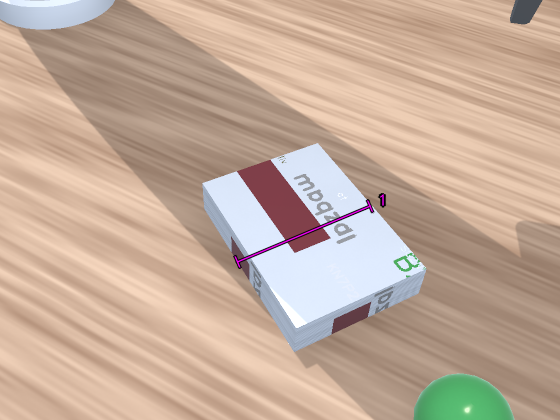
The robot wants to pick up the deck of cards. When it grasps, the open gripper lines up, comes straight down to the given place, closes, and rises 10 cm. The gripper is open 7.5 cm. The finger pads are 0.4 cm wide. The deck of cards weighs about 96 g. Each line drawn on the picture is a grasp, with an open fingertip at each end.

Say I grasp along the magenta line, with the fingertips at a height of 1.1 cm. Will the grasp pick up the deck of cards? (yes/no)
yes
